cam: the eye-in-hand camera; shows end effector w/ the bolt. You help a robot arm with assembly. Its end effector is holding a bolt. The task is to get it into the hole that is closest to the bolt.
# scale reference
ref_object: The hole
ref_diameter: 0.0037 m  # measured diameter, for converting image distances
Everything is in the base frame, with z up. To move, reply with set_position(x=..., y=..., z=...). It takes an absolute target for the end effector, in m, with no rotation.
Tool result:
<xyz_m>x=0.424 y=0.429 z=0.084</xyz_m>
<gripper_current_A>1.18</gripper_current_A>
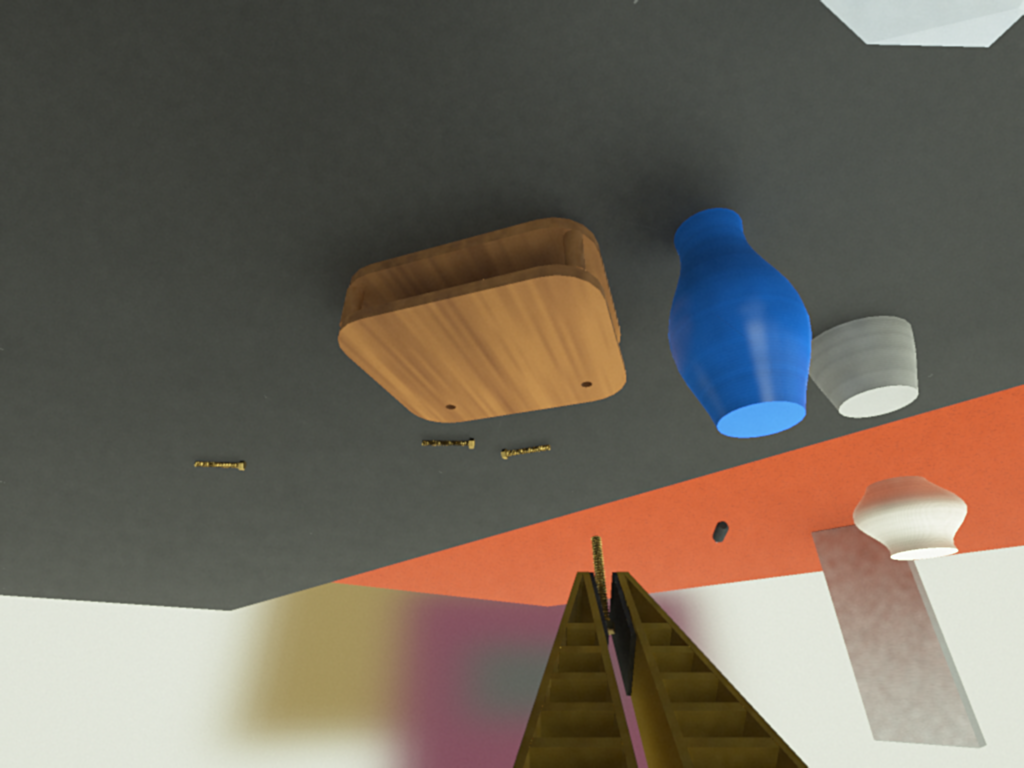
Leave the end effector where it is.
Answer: set_position(x=0.424, y=0.429, z=0.084)
